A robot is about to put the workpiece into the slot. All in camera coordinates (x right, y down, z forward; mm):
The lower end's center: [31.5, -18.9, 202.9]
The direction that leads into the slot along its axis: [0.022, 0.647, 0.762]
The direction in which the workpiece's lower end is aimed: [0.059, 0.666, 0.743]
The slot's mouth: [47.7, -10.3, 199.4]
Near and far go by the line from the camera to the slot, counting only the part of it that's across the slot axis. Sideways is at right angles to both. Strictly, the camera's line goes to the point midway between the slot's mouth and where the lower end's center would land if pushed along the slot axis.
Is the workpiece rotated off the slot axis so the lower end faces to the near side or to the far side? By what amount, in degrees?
near side, 1°

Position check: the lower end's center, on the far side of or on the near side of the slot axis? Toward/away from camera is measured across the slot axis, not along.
far side

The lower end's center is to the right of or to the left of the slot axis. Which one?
left

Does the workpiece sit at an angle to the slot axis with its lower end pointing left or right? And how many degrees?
right, 2°
